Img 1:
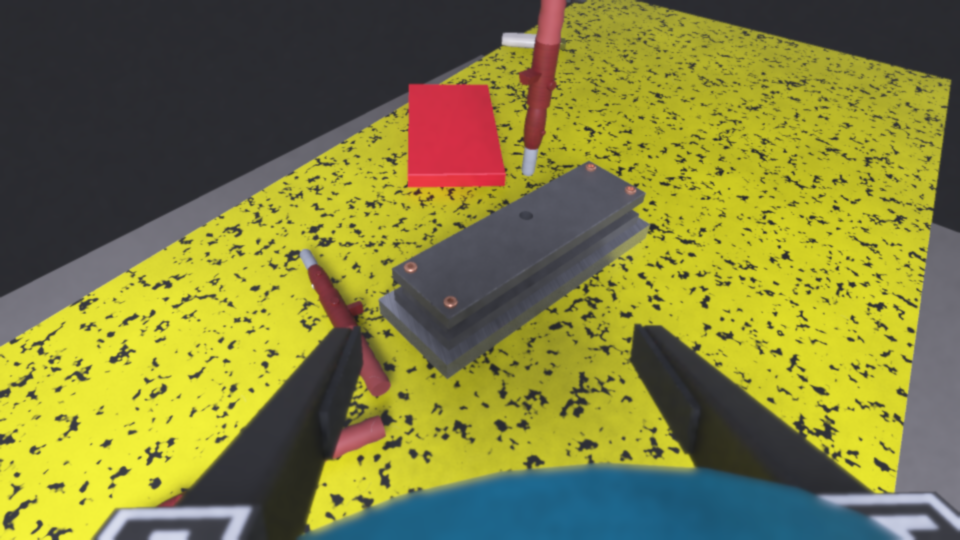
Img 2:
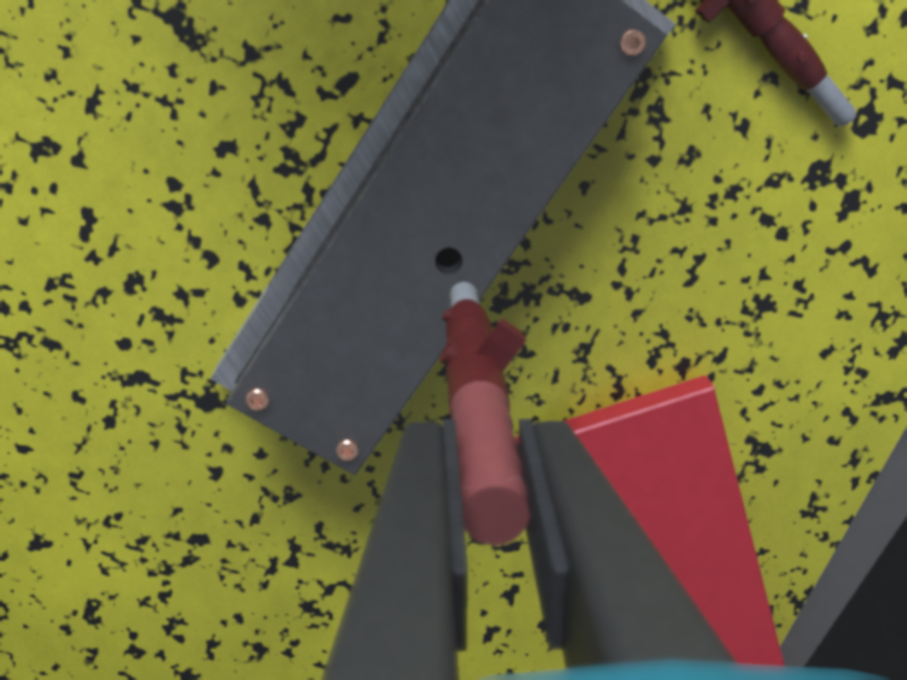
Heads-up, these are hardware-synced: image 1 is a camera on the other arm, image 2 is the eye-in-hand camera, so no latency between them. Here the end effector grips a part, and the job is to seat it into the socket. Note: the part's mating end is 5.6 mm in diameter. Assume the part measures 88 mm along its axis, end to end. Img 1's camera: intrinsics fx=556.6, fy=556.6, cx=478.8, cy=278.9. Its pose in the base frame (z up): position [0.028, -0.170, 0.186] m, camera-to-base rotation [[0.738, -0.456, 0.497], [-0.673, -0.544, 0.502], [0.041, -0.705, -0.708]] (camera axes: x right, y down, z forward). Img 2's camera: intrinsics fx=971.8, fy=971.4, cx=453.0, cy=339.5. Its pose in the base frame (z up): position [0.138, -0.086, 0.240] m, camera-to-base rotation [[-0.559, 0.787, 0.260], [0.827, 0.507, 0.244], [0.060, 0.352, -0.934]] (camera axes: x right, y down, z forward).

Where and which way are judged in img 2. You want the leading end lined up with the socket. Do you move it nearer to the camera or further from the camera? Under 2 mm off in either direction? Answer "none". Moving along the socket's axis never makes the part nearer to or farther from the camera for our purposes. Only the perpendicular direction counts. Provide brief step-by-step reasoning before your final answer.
Img 2: leading end at [463, 293], socket at [448, 260]
Img 1: leading end at [527, 172], socket at [526, 215]
Let g be the gap along the axis, d the offset away from img 2's camera, and s the offset to the right in img 2
s ≈ 1.6 mm
In img 2 it looks 7.1 mm out along the axis: 0.28 g + 0.96 d - 0.01 s = 7.1
In img 1 it looks 17.9 mm out along the axis: 0.79 g + 0.61 d - 0.06 s = 17.9
Solving: g = 22.0 mm, d = 1.0 mm
So: none
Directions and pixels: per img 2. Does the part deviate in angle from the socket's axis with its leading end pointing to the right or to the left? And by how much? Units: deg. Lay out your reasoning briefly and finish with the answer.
Leading end at [463, 293]
50 mm back along its center line: [477, 391]
If it were straight, that would be at [485, 390]
The difference has a component of 8.0 px to the left
At about 6.37 px/mm, that's 8.0 / 6.37 = 1.3 mm
Its back end leans asin(1.3 / 50) = 1° that way, so its leading end points to the right
So: right, 1°
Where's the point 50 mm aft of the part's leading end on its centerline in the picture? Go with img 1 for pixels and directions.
[545, 57]
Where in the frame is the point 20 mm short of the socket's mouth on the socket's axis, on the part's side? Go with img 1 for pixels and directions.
[530, 178]
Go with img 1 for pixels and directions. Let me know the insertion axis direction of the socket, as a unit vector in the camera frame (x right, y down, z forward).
[-0.04, 0.70, 0.71]
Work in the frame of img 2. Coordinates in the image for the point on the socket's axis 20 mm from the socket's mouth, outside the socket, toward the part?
[454, 287]
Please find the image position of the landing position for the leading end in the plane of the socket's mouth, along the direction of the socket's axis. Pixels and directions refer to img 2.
[456, 263]
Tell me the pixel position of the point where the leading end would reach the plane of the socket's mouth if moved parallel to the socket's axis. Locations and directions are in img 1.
[522, 214]
